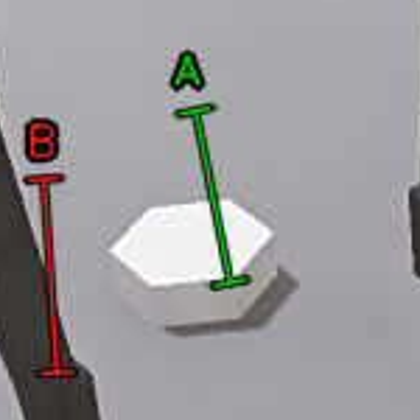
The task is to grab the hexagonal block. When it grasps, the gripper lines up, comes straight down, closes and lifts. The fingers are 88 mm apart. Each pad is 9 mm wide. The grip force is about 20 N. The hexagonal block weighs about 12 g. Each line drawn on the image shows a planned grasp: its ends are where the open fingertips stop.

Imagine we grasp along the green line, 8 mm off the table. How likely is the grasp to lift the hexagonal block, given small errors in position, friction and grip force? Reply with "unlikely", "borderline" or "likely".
unlikely
